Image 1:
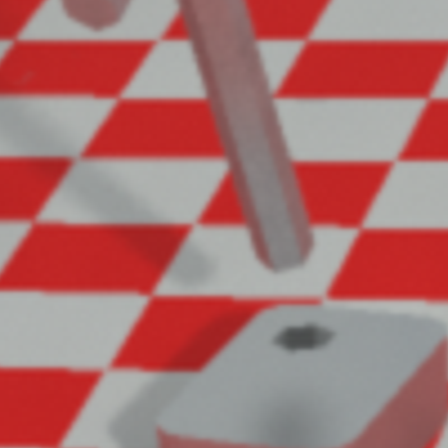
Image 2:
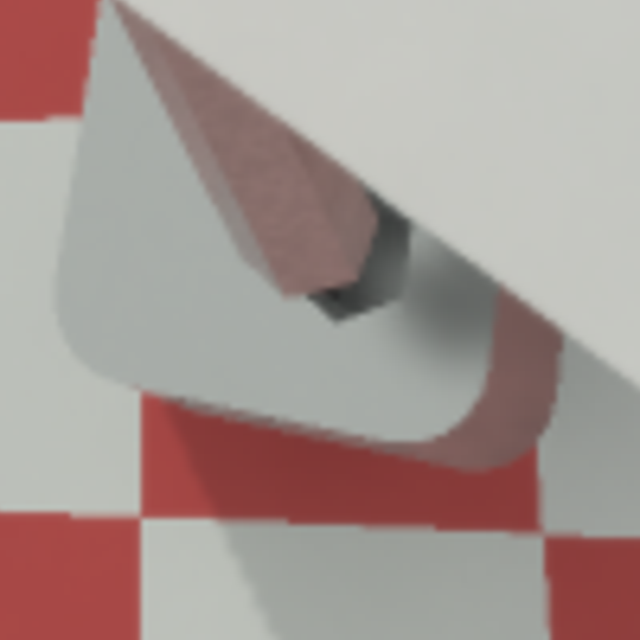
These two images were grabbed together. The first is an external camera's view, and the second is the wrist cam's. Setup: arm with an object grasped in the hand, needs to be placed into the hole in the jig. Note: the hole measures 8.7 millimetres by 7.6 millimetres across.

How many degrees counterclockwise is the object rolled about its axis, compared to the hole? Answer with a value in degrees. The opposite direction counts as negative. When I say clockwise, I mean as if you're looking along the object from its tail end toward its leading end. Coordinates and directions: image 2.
-2
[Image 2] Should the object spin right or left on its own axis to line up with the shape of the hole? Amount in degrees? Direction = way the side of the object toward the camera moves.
2° right
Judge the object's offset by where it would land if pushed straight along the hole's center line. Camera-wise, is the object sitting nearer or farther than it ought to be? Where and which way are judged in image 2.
nearer
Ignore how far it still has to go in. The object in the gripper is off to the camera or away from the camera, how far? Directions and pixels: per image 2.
To the camera, 2.7 mm.
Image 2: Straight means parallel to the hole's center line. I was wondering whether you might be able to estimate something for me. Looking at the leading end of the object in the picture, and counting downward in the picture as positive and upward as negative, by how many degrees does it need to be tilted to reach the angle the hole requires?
-24°
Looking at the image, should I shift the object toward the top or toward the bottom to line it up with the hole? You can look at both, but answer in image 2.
Shift it toward the top of the image.
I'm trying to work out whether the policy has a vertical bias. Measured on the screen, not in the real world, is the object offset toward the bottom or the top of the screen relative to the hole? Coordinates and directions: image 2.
Bottom
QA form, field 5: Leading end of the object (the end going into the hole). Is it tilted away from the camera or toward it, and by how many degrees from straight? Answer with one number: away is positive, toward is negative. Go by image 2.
-8°
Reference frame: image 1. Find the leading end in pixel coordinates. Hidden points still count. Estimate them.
[286, 253]
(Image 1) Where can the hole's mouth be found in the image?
[303, 337]
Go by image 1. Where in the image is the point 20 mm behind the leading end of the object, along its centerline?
[256, 151]
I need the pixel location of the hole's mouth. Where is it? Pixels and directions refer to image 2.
[346, 249]
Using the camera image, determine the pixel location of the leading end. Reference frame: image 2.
[311, 244]
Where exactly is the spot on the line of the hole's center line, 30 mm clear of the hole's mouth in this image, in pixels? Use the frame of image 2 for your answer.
[140, 146]
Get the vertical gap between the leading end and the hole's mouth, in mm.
11.5
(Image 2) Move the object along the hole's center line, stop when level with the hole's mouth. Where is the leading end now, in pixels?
[382, 279]
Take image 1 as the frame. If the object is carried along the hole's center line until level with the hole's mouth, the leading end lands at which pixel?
[290, 331]
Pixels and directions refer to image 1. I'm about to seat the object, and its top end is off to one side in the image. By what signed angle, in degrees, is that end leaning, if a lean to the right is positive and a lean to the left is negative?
-9°
